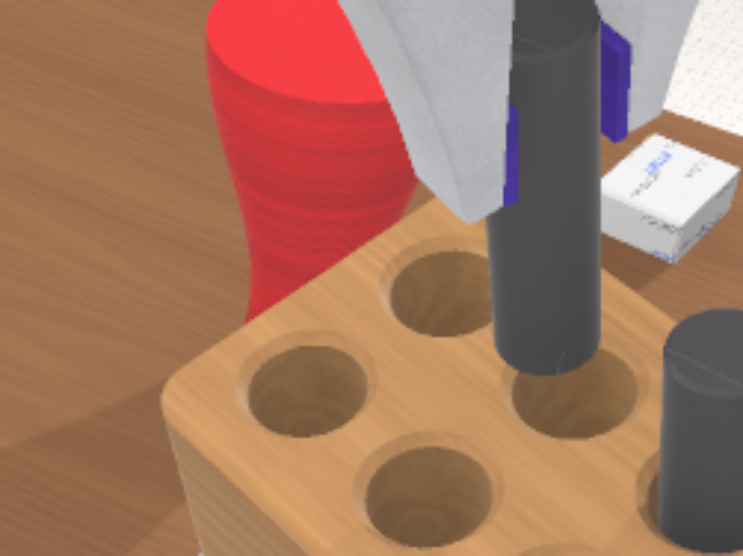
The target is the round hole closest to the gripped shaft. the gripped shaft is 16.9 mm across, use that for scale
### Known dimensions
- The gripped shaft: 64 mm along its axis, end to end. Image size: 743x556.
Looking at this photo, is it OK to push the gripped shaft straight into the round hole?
No. Move the gripped shaft 4.1 mm to the right. Then slide it straight in.

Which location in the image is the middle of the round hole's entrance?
(574, 383)

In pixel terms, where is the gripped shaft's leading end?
(547, 339)

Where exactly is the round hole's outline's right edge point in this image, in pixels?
(638, 381)

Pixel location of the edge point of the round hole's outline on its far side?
(572, 337)

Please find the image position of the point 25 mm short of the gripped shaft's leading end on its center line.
(543, 225)

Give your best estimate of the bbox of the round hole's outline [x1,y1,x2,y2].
[511, 337, 637, 432]

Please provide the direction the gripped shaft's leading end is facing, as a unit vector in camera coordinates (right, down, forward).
[0.15, 0.58, 0.80]

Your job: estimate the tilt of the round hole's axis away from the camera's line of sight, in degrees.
41°

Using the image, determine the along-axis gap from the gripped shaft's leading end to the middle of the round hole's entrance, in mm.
9.8 mm

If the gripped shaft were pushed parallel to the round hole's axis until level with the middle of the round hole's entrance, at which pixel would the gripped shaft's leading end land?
(548, 379)
